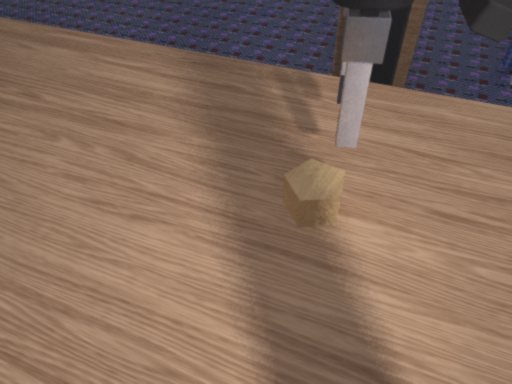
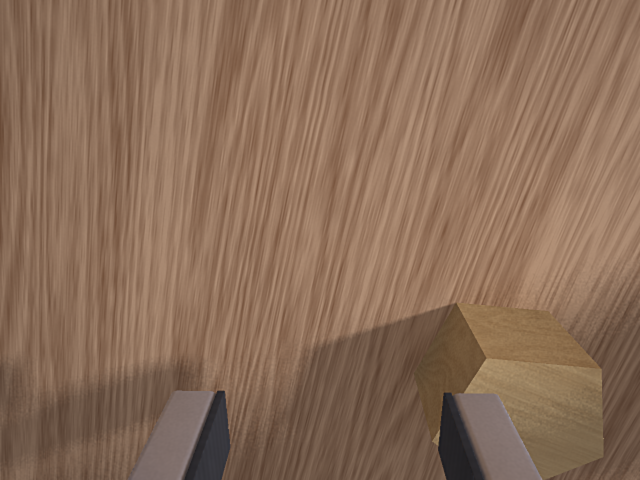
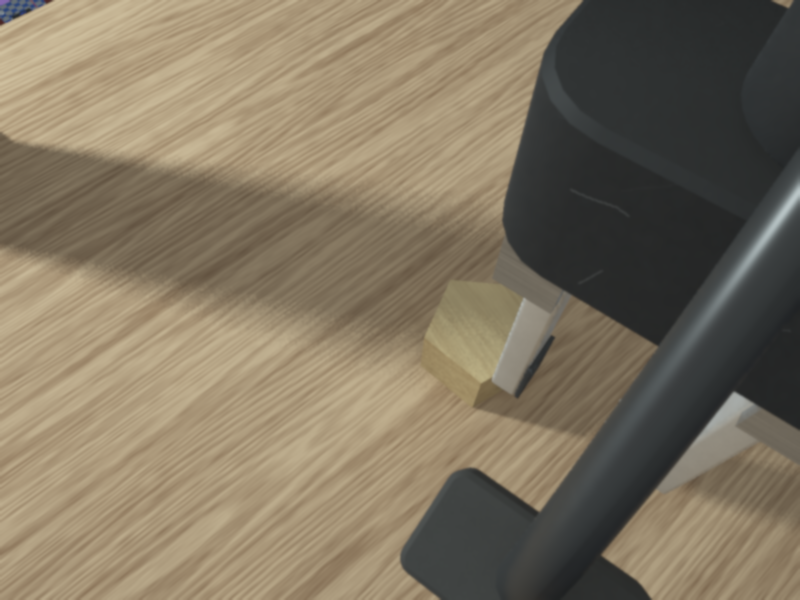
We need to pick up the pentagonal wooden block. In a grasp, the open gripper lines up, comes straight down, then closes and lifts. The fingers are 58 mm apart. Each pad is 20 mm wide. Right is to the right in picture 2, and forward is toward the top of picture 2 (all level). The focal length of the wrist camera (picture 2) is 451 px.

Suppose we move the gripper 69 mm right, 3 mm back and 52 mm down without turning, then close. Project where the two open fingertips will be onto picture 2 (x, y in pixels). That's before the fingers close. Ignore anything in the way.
(438, 330) and (592, 331)

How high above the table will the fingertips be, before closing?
11 mm

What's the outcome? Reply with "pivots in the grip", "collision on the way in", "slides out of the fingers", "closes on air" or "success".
success

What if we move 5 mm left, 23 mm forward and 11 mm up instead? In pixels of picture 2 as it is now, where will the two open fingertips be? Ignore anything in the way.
(188, 373) and (437, 375)

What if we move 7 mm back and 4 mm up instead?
(226, 451) and (441, 453)

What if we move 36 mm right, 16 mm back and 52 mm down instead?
(351, 359) and (500, 360)
